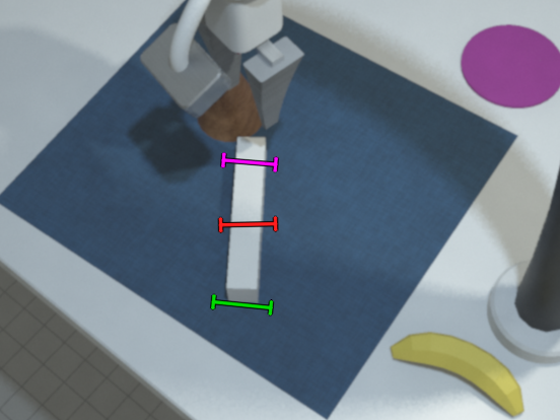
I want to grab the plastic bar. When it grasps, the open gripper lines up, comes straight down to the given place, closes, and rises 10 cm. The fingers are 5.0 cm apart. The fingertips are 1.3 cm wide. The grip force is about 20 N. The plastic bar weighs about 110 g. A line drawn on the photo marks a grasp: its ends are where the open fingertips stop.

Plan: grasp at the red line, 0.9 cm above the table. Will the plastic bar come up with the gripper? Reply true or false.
true
